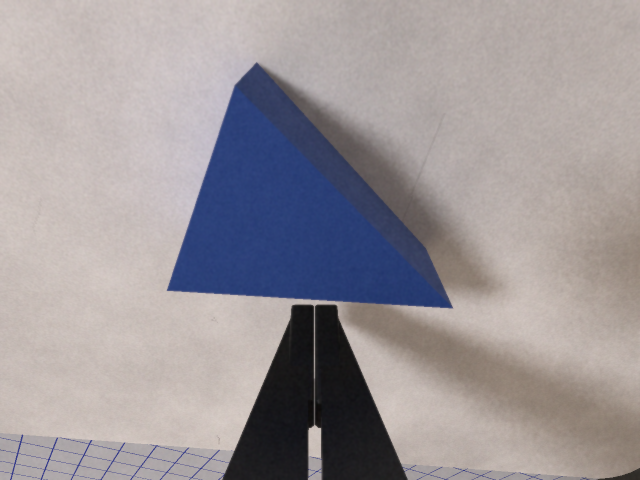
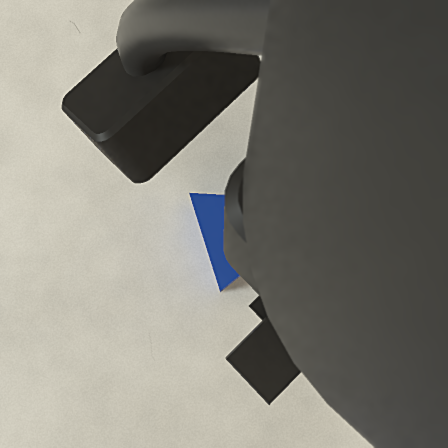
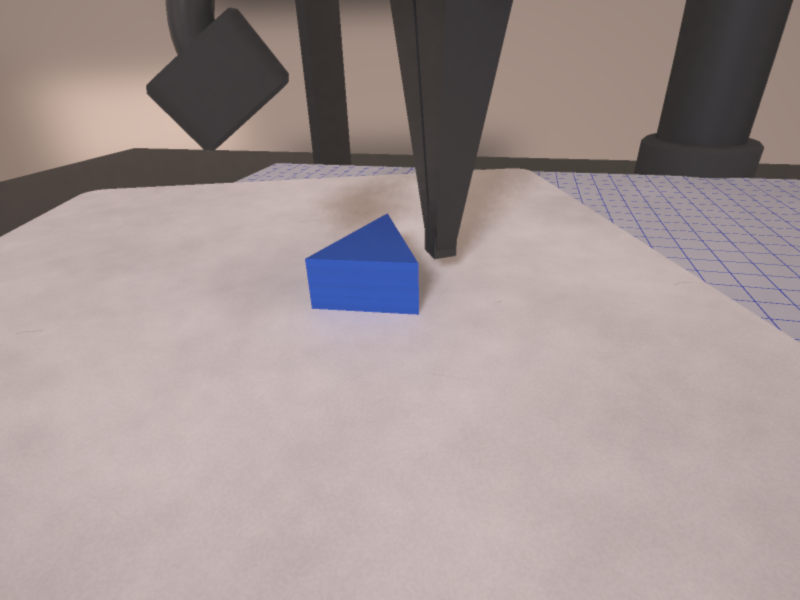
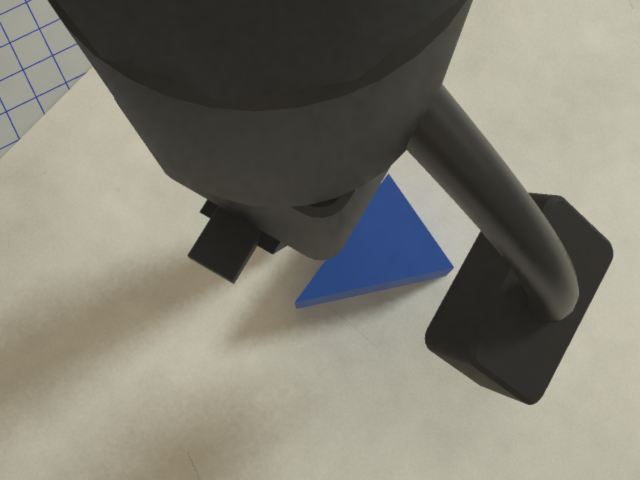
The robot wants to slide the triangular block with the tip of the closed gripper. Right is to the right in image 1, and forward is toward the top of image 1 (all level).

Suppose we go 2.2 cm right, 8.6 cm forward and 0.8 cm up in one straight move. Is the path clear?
No.
